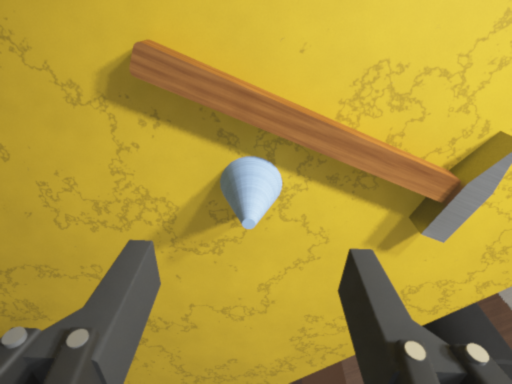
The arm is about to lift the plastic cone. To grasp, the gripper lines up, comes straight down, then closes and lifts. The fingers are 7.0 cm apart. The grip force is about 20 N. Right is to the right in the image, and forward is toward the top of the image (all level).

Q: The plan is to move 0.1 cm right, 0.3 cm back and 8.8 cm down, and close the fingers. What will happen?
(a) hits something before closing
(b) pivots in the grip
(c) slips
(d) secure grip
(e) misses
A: e

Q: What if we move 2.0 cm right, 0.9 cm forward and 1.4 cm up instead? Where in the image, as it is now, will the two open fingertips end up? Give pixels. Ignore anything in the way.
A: [200, 277] and [420, 285]

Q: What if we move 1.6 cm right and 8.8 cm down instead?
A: [224, 162] and [334, 167]

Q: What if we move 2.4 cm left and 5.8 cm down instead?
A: [145, 185] and [272, 190]

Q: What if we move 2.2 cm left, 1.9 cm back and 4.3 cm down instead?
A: [147, 230] and [278, 235]

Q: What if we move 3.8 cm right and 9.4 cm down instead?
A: [259, 158] and [367, 163]

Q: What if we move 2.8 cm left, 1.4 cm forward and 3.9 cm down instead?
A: [116, 178] and [266, 185]
